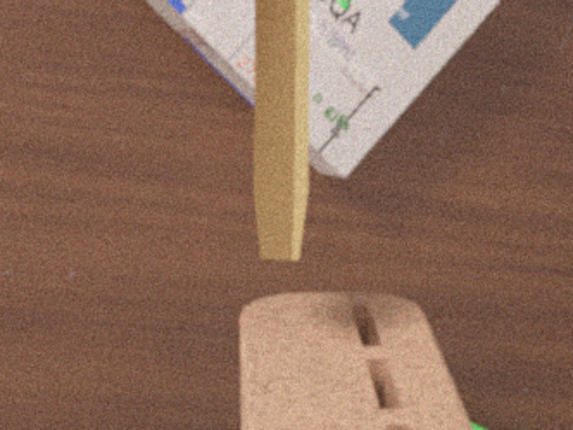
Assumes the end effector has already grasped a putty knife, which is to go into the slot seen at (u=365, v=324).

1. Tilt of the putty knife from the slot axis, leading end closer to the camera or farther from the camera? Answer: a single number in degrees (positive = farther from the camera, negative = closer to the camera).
-16
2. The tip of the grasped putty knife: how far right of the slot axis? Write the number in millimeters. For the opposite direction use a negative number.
-11.1
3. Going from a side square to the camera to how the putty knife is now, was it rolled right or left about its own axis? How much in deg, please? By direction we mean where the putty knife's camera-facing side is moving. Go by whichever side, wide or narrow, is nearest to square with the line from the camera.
19° right
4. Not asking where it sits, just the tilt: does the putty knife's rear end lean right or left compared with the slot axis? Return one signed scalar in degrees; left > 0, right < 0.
0
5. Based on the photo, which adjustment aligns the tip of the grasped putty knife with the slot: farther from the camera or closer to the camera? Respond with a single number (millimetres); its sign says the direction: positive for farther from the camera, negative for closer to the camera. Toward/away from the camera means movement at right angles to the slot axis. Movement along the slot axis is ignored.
9.7
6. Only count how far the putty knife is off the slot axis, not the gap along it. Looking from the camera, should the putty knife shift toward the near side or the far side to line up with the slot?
Far side
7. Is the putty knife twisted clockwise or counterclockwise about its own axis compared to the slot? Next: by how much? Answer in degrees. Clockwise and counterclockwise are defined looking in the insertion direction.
16° counterclockwise
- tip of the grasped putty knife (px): (279, 259)
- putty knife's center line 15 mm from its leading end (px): (280, 133)
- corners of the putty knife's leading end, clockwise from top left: (261, 258), (267, 258), (298, 260), (292, 260)
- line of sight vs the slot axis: 70°
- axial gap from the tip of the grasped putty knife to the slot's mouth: 11.8 mm
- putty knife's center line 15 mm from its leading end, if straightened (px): (279, 136)
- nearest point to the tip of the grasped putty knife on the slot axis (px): (367, 237)
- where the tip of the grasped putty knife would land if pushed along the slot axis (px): (279, 349)
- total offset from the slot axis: 14.8 mm
